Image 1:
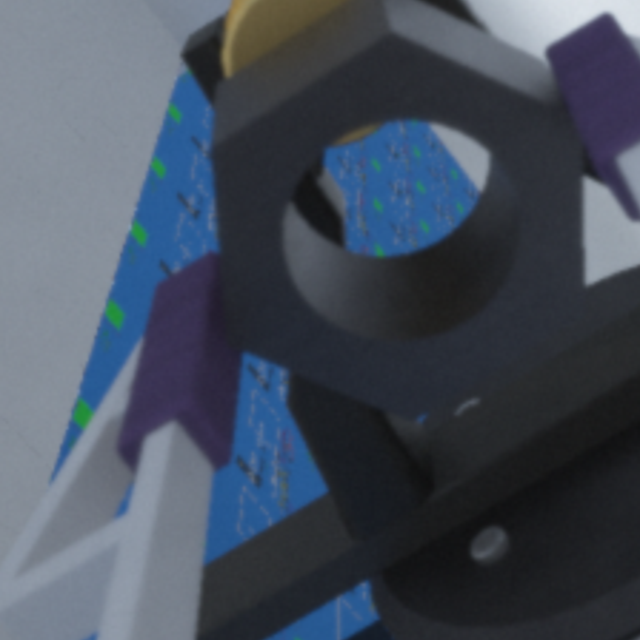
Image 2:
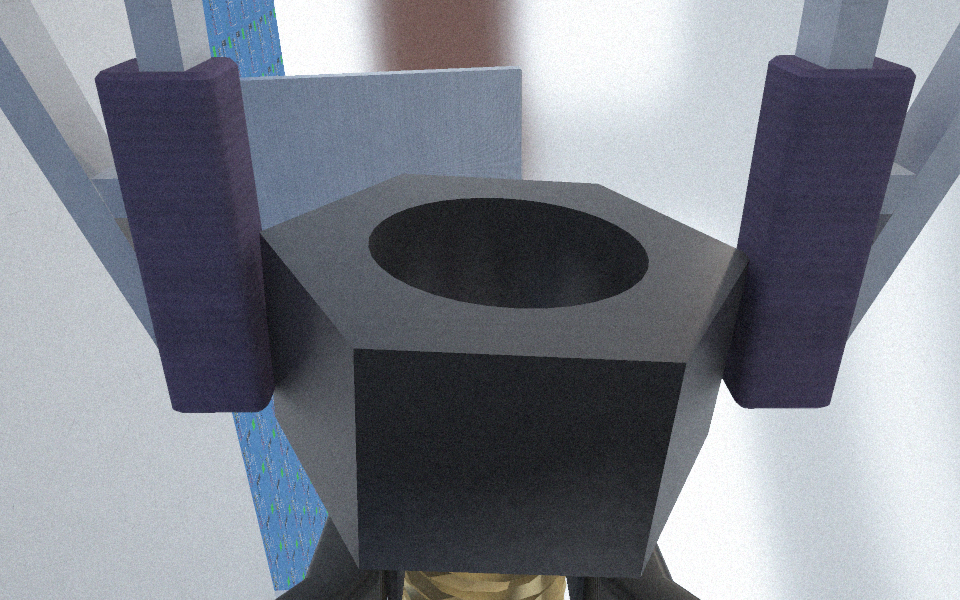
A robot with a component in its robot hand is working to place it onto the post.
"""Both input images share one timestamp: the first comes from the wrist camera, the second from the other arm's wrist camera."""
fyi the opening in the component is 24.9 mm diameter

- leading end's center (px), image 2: (493, 428)
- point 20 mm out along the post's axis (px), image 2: (492, 228)
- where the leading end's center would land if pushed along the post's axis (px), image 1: (384, 147)

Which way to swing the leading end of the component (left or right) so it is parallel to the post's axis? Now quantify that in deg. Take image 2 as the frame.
right, 2 degrees

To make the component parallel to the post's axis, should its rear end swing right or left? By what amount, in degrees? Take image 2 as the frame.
left, 2 degrees
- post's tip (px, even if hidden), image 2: (487, 383)

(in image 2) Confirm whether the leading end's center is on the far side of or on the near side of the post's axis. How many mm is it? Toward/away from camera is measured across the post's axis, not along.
near side, 13.5 mm
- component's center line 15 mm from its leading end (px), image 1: (397, 211)
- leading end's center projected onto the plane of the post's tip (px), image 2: (492, 455)
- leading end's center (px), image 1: (385, 159)
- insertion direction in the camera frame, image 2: [-0.02, 0.89, 0.46]
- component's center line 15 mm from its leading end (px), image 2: (504, 297)
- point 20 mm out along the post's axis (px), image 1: (322, 124)
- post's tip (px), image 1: (320, 61)
